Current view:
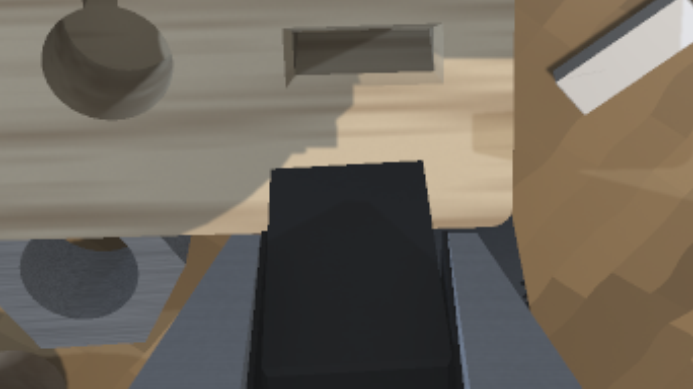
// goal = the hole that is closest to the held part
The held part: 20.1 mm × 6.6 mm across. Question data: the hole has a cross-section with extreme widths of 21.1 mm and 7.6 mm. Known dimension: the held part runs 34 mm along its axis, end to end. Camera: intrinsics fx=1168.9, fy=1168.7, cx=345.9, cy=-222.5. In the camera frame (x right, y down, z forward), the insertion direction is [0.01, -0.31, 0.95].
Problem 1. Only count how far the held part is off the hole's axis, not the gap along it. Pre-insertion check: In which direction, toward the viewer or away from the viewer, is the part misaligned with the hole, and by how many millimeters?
Away from the viewer, 6 mm
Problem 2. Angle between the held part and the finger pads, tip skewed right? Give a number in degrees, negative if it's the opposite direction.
-2
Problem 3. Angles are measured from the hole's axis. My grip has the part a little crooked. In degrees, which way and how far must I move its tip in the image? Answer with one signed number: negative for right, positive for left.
-2°
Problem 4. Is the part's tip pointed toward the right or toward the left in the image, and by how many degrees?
Toward the left, 2°
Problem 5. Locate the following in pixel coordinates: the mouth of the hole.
x=363, y=56
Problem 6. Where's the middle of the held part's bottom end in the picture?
x=347, y=182
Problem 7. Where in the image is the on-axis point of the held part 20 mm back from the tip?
x=353, y=293
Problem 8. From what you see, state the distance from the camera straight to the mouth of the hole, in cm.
17.9 cm
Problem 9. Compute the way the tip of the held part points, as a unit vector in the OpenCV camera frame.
[-0.03, -0.32, 0.95]
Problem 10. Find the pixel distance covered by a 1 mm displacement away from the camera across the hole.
5.9
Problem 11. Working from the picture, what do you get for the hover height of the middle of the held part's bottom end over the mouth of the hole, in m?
0.022
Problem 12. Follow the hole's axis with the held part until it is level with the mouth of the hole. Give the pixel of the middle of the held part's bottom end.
x=348, y=89
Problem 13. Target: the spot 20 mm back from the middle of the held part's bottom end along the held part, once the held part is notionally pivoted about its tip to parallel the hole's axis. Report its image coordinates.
x=346, y=292
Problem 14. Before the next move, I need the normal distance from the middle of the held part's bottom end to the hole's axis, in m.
0.006
